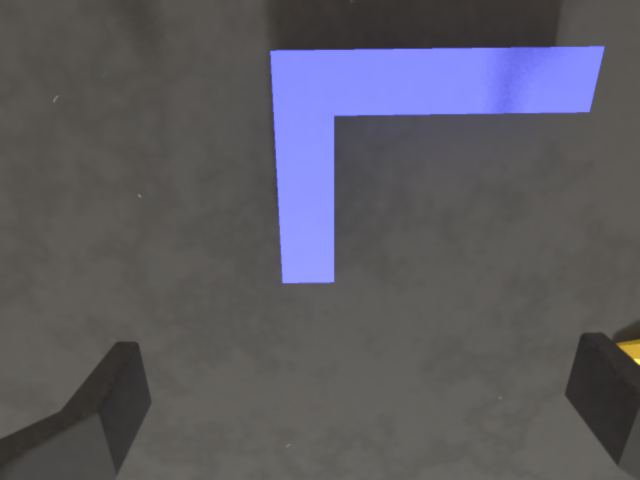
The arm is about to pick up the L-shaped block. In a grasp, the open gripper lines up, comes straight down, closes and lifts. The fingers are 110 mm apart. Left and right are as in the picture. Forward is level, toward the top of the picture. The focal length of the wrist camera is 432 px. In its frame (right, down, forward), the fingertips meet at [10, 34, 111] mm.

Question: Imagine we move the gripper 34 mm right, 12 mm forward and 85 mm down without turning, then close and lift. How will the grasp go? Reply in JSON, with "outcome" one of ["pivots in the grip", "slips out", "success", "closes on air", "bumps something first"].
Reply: {"outcome": "bumps something first"}

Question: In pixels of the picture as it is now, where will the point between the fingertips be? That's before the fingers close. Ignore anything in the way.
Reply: [420, 213]

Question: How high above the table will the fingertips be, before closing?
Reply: 12 mm
